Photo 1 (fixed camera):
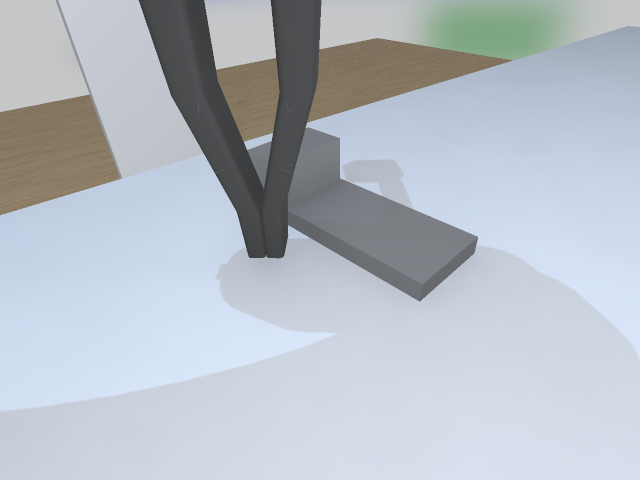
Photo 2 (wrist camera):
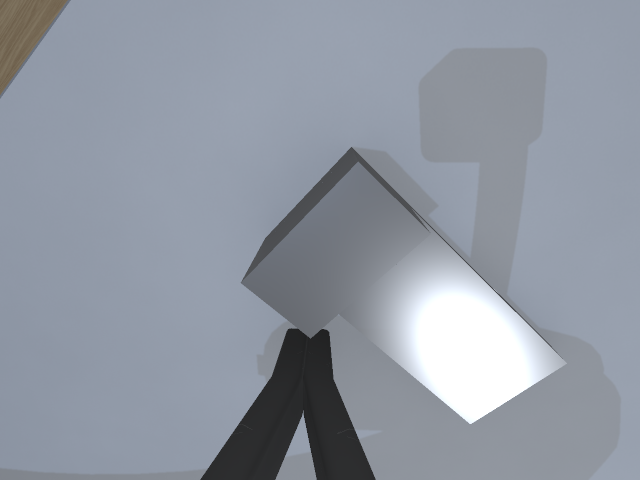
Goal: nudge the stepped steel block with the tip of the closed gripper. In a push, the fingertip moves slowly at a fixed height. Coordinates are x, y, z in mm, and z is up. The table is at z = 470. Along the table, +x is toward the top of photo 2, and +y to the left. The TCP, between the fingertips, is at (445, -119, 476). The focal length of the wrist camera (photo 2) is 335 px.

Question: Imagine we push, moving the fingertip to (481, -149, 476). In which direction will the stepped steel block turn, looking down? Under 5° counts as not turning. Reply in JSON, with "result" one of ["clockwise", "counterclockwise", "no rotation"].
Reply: {"result": "no rotation"}

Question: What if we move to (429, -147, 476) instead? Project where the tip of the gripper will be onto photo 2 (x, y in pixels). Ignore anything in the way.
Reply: (368, 379)
